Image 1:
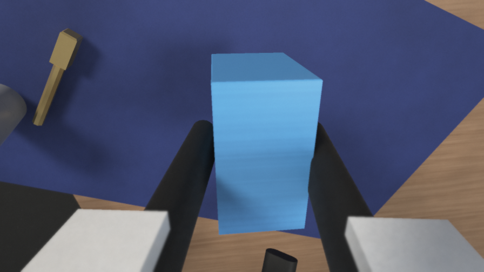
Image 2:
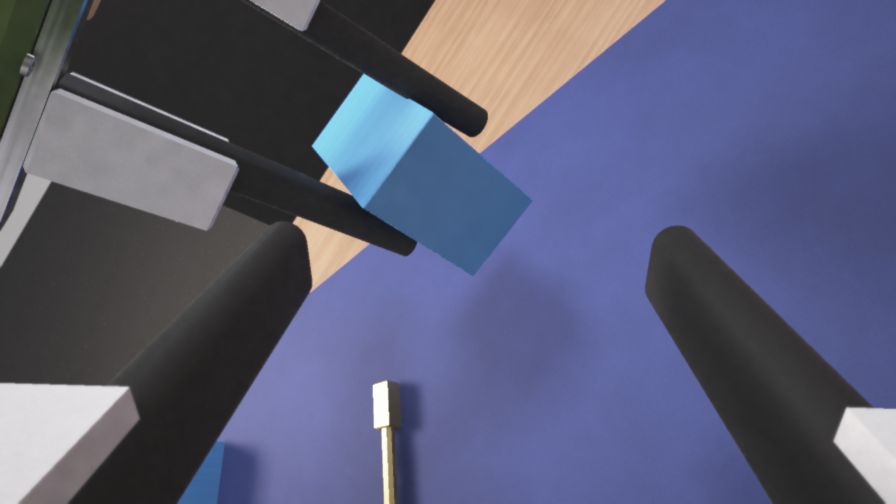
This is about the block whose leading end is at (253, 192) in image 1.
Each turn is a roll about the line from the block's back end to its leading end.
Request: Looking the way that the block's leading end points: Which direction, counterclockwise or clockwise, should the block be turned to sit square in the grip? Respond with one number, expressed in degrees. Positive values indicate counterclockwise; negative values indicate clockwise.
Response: -9
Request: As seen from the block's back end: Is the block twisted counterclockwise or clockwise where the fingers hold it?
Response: counterclockwise
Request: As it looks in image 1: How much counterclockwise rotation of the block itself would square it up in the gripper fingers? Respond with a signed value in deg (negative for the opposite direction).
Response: -9
